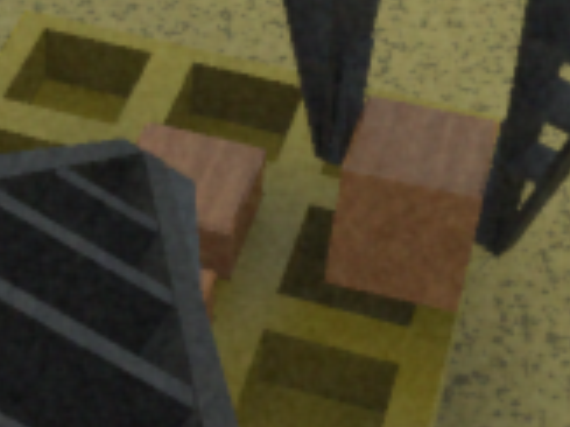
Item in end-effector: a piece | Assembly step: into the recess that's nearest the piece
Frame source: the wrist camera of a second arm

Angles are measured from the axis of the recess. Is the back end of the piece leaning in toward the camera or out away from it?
away
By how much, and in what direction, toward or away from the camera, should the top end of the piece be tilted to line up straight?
7° toward the camera
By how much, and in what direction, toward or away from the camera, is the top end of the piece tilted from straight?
7° away from the camera
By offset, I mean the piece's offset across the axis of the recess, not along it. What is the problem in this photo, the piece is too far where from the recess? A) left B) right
B
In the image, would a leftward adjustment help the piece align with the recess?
Yes
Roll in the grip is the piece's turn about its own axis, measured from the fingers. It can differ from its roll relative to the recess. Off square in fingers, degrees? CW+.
-28°
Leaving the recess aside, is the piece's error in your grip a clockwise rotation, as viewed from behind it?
No
